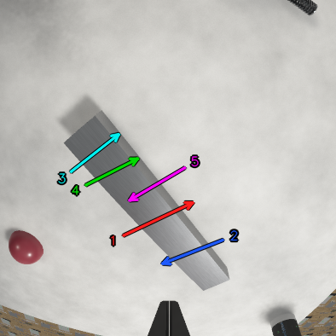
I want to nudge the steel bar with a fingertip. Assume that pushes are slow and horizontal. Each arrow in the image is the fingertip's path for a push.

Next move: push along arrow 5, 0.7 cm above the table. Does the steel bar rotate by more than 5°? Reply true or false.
true
